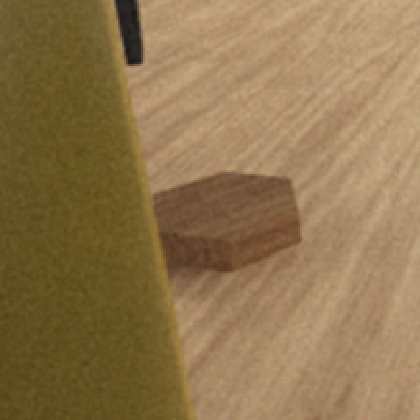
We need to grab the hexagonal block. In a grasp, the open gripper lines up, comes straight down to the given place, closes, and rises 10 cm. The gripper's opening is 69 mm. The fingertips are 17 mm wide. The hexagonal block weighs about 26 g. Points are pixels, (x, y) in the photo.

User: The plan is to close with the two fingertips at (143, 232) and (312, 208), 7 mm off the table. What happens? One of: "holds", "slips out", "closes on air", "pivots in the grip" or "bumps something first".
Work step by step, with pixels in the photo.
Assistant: Way in: clear.
The fingers overlap it by 8 mm from their tips.
Width at the pads: 57 mm
Once gripped, the pads press on it head-on.
Weight: about 26 g
Center of mass: (227, 217), 1 mm horizontally from the middle of where it's gripped
The pads can hold that.
Answer: holds
